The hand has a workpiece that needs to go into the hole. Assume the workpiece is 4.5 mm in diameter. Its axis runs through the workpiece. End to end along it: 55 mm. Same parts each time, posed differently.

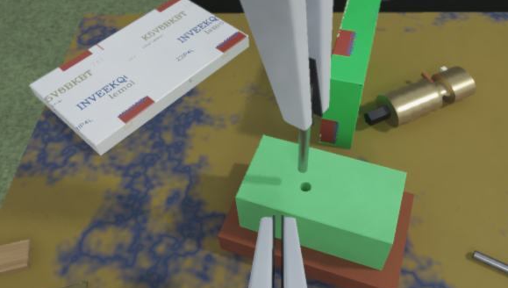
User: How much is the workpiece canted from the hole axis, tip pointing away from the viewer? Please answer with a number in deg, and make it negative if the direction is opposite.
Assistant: 0

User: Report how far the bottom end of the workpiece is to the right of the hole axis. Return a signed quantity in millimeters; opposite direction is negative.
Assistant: -2

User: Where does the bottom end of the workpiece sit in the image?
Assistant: (302, 168)

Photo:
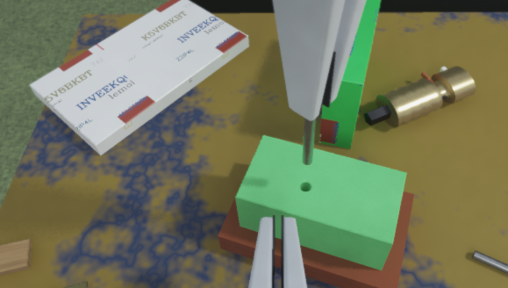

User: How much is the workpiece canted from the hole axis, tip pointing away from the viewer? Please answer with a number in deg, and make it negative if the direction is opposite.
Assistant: 0

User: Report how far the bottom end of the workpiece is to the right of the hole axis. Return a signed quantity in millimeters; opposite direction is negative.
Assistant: 0

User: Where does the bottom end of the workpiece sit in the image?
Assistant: (307, 160)
